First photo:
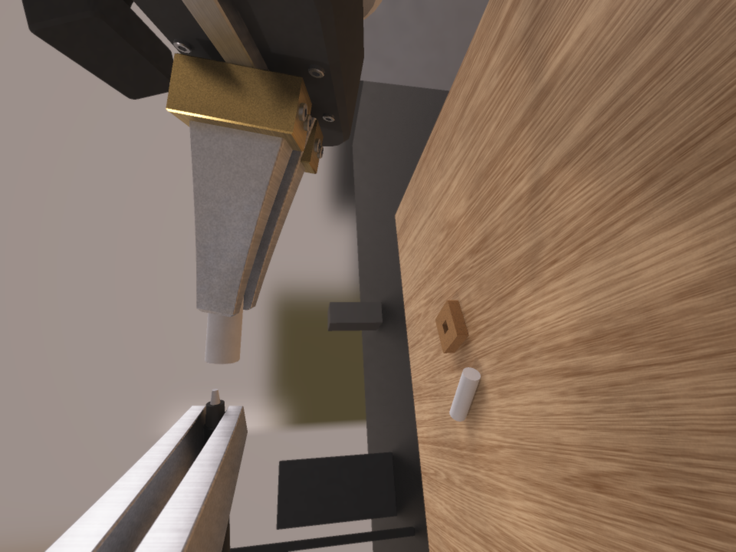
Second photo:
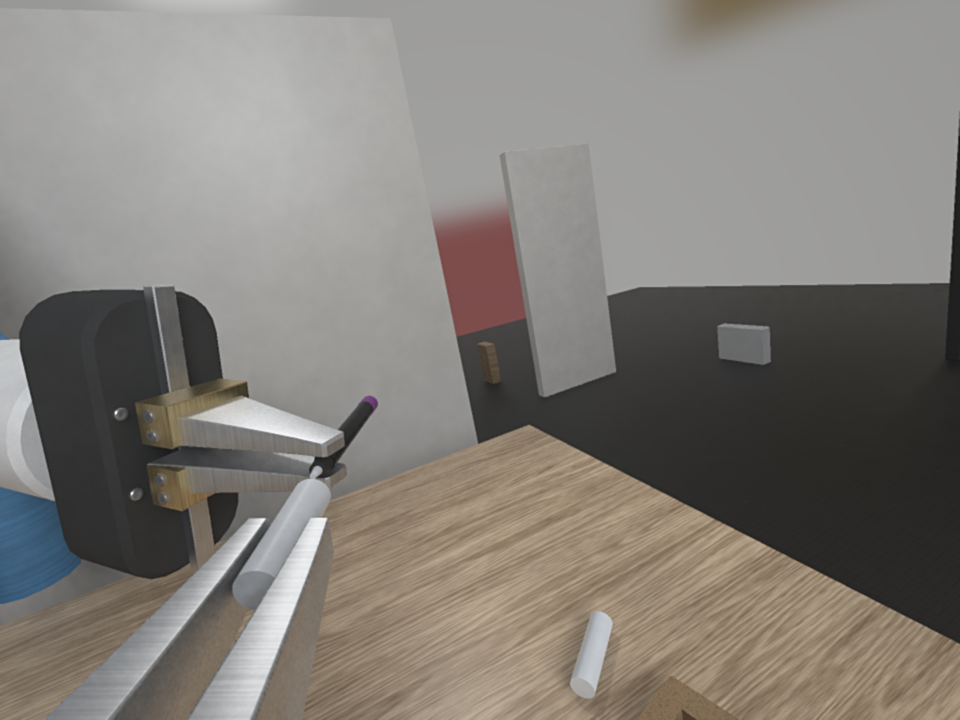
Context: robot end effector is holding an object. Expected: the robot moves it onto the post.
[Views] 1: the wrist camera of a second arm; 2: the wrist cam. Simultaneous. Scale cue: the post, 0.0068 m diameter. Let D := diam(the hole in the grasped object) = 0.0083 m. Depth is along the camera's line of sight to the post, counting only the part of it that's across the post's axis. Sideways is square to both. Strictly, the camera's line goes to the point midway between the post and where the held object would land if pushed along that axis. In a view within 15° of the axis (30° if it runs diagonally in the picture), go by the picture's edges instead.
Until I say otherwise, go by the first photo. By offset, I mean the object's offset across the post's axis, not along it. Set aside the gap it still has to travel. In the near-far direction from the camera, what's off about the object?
It's too far from the camera.
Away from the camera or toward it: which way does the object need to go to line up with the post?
toward
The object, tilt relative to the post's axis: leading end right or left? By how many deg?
4 degrees left
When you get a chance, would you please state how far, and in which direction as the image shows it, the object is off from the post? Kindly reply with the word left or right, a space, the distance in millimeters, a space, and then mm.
right 2.7 mm
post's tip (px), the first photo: (215,389)
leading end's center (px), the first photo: (222,360)
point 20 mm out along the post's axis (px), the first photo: (214,334)
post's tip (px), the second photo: (312,476)
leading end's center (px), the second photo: (312,494)
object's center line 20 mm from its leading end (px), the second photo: (290,533)
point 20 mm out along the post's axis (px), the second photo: (288,507)
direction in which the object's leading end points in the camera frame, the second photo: [-0.03, -0.28, 0.96]
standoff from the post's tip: 9.8 mm
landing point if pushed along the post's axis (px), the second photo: (322,480)
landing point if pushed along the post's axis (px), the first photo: (222,386)
